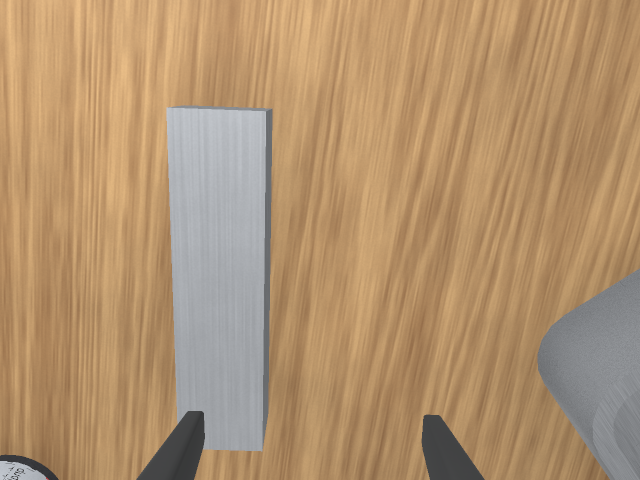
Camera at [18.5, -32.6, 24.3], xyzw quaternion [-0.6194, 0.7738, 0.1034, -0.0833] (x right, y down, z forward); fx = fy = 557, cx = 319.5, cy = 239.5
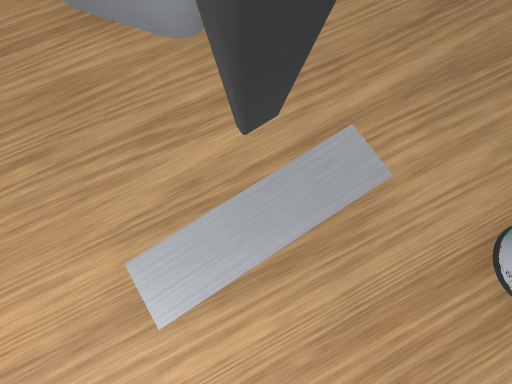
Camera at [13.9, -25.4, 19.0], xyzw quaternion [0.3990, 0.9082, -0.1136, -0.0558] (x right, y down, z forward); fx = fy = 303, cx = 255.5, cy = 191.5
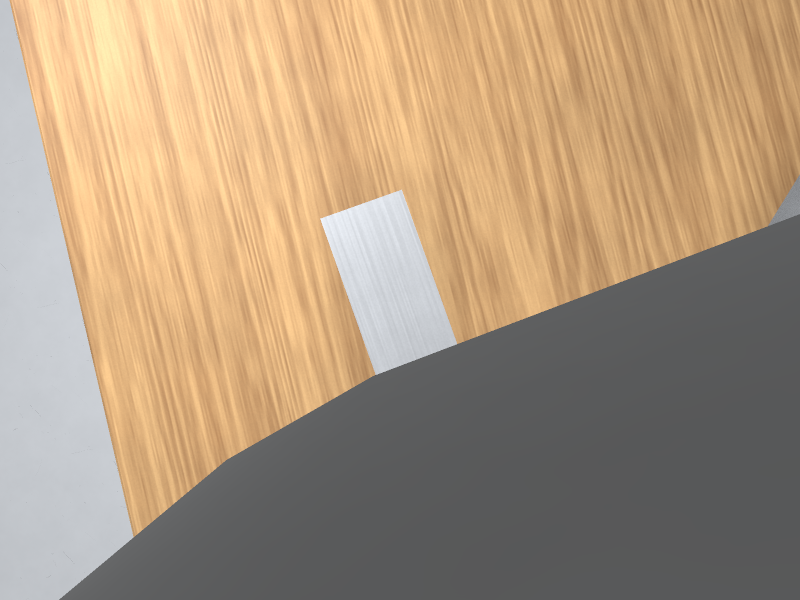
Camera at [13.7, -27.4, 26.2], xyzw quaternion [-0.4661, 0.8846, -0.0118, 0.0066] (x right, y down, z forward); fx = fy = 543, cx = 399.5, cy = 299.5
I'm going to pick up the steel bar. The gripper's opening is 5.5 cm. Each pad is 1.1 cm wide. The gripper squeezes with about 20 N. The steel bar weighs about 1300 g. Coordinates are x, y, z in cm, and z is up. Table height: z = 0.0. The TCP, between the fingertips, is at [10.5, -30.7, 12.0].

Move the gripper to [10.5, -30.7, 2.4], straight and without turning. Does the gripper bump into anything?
Yes
